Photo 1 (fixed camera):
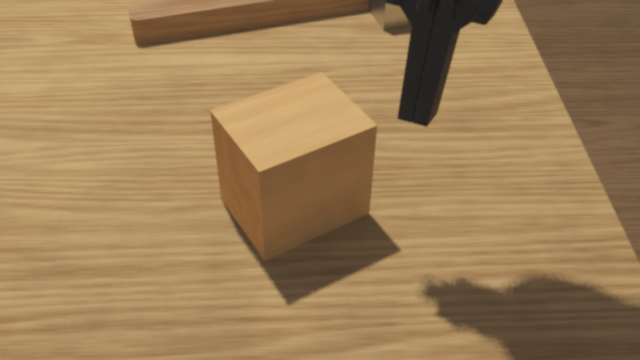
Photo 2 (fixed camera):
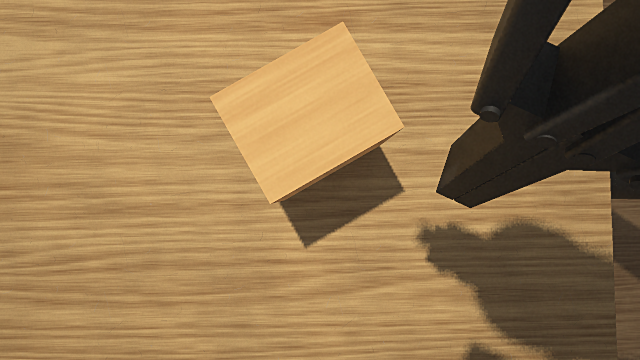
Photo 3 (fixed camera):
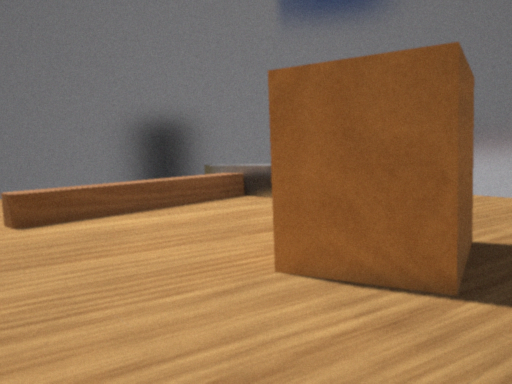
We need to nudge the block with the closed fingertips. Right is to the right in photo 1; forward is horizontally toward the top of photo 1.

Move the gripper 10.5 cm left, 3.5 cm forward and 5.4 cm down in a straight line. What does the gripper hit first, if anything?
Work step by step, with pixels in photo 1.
Path of the gripper's tip: (417, 115) to (227, 147)
Height above the table: 9.8 cm to 4.5 cm
After 5.2 cm, a finger hits the block at (324, 120).
Answer: The block
